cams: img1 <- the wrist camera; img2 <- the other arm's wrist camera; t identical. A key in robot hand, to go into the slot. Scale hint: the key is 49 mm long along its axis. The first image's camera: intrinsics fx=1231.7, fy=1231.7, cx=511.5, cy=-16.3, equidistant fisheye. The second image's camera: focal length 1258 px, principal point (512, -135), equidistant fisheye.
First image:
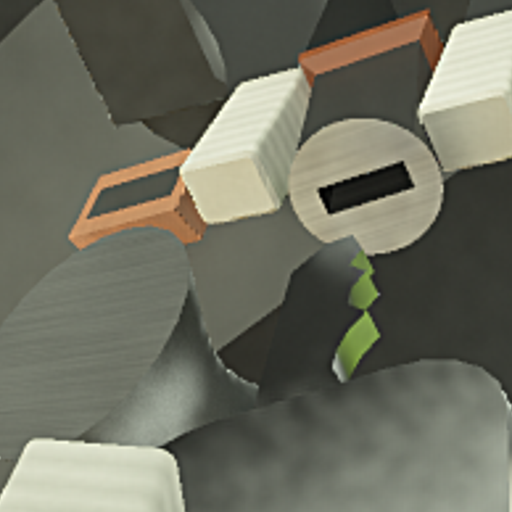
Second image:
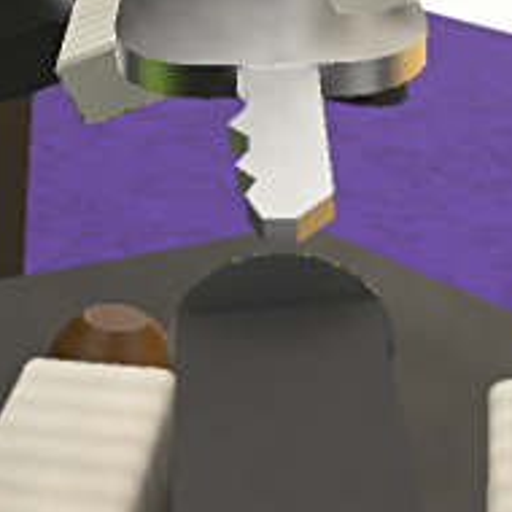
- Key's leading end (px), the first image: (345, 250)
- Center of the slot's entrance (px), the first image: (365, 188)
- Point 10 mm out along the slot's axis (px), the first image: (358, 247)
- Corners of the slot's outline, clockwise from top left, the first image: (316, 188), (403, 160), (415, 187), (328, 215)
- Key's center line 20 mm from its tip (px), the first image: (313, 397)
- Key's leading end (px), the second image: (280, 231)
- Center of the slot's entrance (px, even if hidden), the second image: (281, 348)
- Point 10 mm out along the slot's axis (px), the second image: (273, 258)
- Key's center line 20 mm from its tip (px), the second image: (273, 91)
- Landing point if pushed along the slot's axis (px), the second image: (290, 333)
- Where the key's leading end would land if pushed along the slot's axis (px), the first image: (354, 180)

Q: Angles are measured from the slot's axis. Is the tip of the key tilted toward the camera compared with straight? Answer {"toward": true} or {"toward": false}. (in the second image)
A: {"toward": false}

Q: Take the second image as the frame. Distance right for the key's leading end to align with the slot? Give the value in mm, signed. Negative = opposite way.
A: -0.6

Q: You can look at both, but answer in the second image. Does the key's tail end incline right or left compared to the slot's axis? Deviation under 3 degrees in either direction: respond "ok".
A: ok

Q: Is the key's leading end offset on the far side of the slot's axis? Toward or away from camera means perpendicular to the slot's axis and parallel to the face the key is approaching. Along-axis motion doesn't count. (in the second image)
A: No

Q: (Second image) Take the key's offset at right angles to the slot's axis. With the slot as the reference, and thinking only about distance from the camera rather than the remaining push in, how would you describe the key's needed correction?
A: Further from the camera
